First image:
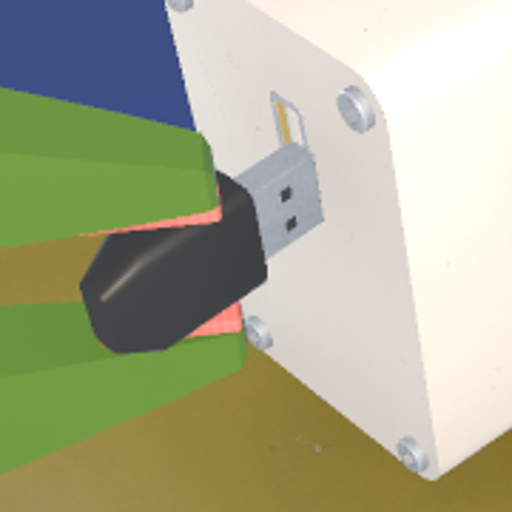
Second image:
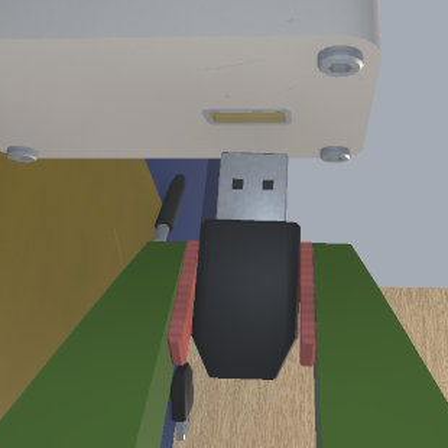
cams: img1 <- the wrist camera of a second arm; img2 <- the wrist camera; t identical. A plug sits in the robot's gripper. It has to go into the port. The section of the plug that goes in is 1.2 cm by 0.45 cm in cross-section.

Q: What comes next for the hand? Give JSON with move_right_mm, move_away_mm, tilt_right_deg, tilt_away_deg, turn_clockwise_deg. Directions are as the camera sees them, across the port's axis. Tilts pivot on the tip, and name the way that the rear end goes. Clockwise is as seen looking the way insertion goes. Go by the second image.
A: {"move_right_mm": -1.7, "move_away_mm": -8.7, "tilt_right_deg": 0, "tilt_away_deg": -4, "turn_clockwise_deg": -4}

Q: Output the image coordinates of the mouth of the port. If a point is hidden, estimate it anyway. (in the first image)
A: (293, 143)

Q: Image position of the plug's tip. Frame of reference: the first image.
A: (308, 181)

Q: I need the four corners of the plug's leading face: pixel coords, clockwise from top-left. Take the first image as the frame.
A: (292, 139), (314, 154), (325, 221), (303, 206)

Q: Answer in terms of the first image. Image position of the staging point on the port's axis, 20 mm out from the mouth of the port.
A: (175, 208)

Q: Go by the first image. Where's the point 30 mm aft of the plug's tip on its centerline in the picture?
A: (135, 295)

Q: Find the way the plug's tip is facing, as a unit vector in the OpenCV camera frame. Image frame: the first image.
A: [0.66, -0.59, 0.47]

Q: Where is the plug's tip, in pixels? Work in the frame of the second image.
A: (255, 155)

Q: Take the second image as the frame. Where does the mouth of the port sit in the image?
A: (247, 117)

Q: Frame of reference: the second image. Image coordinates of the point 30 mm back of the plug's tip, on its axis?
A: (245, 335)

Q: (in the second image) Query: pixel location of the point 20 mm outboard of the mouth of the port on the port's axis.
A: (241, 237)

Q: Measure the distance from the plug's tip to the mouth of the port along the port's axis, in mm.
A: 4.0 mm

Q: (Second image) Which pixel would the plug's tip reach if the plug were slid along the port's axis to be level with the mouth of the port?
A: (256, 134)

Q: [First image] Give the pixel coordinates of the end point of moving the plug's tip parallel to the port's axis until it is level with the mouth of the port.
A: (332, 167)
